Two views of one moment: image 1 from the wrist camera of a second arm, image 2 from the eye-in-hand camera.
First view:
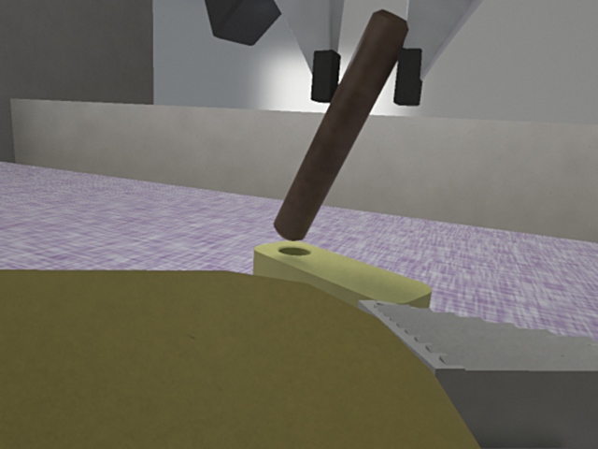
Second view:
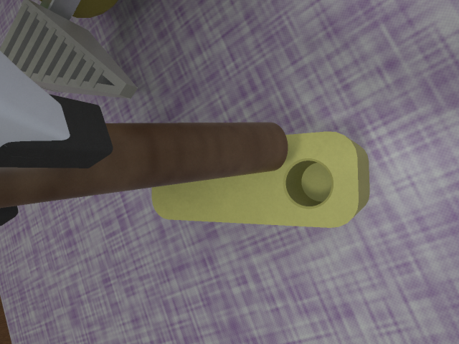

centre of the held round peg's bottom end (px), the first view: (287, 233)
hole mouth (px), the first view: (294, 250)
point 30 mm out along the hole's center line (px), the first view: (299, 177)
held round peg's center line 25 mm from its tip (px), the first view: (315, 176)
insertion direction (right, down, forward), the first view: [-0.07, 0.97, 0.21]
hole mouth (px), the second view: (307, 183)
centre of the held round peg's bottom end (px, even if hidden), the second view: (274, 146)
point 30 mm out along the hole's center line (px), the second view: (270, 188)
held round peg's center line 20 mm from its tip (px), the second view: (213, 150)
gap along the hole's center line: 9.7 mm
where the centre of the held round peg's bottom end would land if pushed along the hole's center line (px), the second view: (285, 148)
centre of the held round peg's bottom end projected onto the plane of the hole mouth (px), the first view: (285, 258)

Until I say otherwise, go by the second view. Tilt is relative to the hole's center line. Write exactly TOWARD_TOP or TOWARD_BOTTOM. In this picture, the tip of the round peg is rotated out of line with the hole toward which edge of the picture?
TOWARD_TOP

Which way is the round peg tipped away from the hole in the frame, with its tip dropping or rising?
rising

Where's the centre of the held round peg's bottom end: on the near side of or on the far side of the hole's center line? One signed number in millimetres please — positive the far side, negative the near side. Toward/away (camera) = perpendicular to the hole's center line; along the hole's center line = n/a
+7.1

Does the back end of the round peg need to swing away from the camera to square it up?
No
